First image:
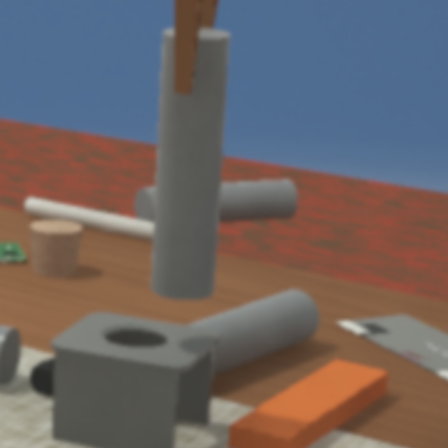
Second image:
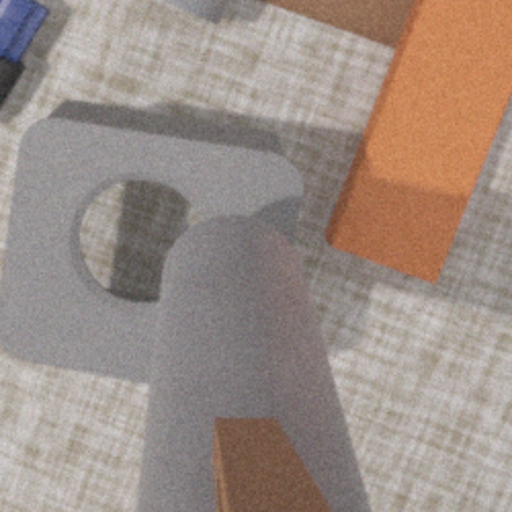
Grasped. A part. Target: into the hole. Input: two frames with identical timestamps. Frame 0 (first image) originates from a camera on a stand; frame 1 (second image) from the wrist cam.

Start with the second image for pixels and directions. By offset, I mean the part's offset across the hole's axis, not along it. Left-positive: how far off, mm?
-18.5 mm
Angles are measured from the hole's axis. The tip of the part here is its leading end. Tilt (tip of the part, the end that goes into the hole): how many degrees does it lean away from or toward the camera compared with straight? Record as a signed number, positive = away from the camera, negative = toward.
-2.5°
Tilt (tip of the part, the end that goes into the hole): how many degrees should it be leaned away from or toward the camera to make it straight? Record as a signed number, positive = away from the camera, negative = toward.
2.5°
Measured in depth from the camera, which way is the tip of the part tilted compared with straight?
Toward the camera
